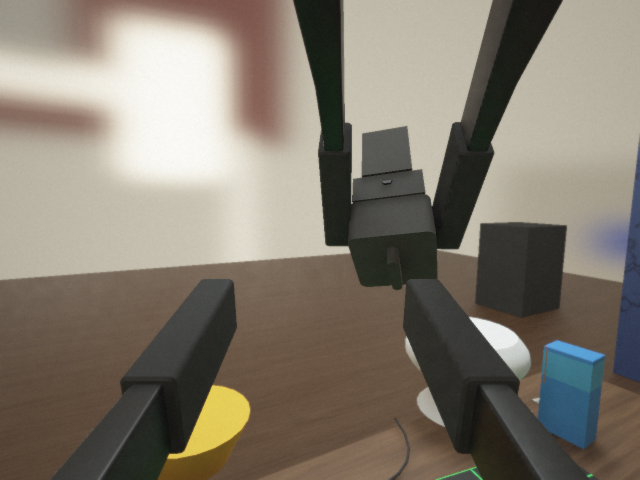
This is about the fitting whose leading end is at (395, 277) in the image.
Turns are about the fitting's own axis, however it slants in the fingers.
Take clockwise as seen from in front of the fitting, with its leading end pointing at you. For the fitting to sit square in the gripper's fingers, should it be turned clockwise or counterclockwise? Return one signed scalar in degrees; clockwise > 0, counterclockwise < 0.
11.1
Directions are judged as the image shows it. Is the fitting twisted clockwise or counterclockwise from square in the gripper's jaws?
counterclockwise
